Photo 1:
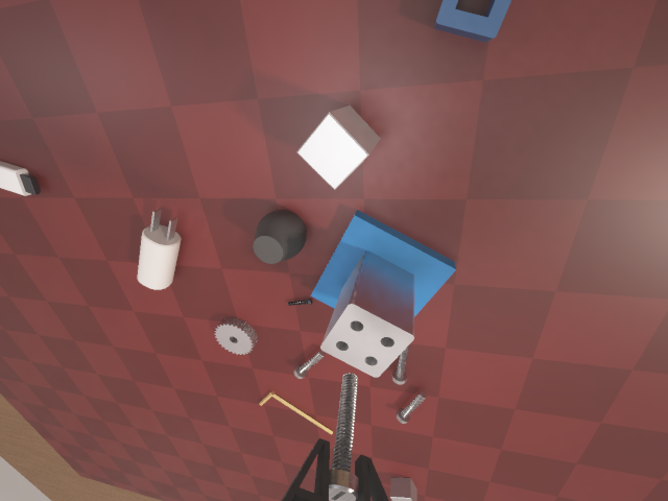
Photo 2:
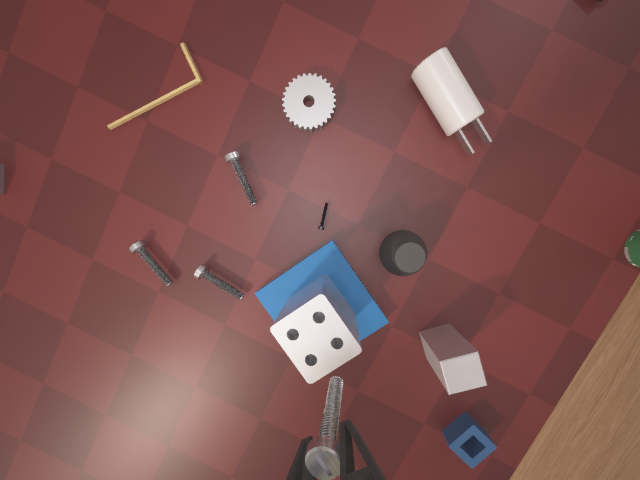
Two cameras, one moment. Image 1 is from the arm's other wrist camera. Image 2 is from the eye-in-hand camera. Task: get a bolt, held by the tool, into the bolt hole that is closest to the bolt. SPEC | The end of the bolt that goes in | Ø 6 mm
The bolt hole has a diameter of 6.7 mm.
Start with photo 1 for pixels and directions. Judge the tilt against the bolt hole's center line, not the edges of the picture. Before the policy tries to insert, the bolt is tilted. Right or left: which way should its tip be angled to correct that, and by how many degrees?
Right, 6.2 degrees
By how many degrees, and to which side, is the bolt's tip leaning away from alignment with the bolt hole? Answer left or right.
6.2 degrees, left
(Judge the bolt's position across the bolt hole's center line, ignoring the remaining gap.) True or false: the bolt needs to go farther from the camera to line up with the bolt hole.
True
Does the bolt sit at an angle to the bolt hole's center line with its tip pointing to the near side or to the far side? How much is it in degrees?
2.2° to the near side
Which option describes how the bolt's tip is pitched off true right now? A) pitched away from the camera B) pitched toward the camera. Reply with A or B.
B
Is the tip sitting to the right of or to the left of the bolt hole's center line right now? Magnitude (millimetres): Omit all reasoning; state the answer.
2.5 mm right
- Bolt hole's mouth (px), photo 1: [356, 326]
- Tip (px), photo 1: [350, 377]
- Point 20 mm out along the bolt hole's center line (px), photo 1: [348, 358]
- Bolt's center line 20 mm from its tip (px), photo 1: [345, 430]
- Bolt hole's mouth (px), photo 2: [337, 343]
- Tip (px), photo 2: [336, 382]
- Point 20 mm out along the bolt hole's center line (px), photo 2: [336, 363]
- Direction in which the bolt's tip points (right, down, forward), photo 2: [0.15, -0.15, 0.98]
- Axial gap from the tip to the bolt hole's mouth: 29.8 mm
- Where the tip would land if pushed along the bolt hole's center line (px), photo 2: [336, 348]
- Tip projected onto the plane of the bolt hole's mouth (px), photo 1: [362, 324]
